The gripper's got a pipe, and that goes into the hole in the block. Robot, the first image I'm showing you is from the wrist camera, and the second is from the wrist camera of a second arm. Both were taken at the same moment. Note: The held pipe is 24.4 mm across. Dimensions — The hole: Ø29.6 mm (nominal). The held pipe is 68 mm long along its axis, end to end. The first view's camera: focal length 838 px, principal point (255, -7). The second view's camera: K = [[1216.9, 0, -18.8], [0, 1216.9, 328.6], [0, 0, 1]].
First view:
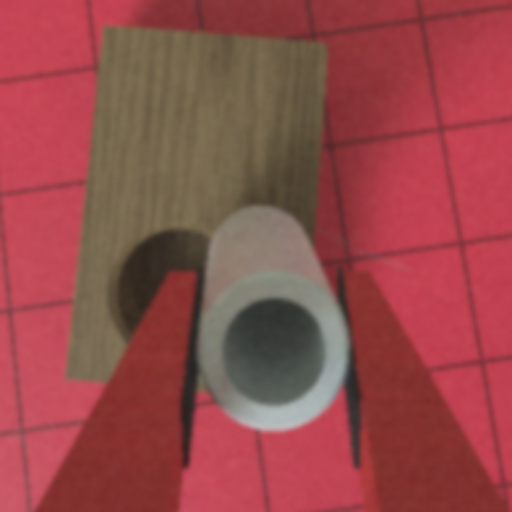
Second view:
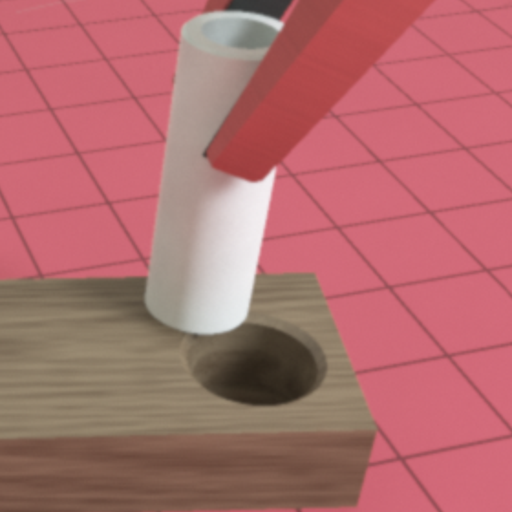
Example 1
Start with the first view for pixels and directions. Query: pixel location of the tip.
(260, 257)

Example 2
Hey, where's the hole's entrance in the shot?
(176, 293)

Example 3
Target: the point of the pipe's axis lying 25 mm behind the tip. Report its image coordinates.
(264, 283)

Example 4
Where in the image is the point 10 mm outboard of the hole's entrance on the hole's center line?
(172, 302)

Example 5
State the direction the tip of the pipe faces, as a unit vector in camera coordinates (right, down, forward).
[-0.03, 0.10, 0.99]

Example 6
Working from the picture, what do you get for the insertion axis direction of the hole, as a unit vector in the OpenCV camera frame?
[0.02, 0.15, 0.99]

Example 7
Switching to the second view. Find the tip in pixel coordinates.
(196, 303)

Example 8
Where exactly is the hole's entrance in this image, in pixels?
(252, 357)

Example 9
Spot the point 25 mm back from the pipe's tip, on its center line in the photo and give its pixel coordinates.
(211, 213)

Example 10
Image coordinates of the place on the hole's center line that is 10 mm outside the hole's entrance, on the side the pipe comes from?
(258, 322)

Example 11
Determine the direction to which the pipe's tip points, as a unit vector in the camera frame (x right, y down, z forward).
[-0.03, 0.81, 0.59]

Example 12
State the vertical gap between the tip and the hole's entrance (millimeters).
0.9

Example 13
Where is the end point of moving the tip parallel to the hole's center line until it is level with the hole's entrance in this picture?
(195, 306)

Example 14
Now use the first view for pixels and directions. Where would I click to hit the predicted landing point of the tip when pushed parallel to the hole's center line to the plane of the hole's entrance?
(260, 257)

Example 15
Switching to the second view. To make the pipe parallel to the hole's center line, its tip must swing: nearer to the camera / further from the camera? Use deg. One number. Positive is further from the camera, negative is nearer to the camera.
3

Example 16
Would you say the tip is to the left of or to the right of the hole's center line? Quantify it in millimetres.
14.7 mm left

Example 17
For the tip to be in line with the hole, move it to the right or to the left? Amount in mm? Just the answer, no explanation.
14.7 mm right

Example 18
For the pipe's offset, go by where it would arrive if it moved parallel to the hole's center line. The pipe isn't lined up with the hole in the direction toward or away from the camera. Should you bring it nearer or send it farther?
Nearer

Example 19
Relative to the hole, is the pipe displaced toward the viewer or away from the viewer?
Away from the viewer

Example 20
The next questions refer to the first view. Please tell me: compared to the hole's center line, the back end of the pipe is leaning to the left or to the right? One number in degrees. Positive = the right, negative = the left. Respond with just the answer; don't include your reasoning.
2
